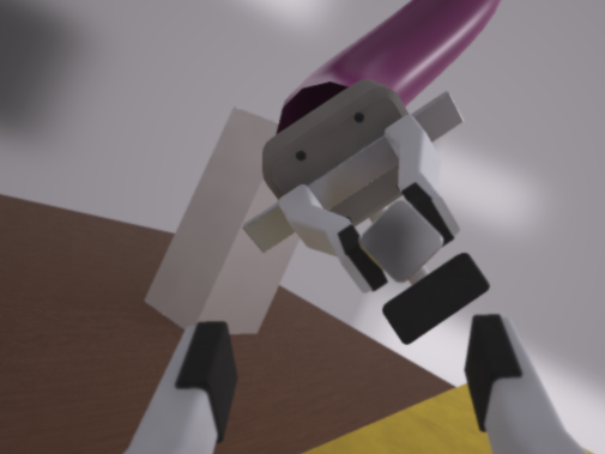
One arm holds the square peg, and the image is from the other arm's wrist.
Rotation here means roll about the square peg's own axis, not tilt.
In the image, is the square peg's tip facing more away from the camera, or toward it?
Toward
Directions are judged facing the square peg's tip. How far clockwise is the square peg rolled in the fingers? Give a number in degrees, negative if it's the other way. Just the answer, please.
-11
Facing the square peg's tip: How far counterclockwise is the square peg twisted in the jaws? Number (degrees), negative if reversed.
11
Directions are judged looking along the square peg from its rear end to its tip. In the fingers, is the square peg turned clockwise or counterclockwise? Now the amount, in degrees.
Clockwise, 11°
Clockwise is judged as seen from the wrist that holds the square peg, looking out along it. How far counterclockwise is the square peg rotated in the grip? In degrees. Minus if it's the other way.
-11
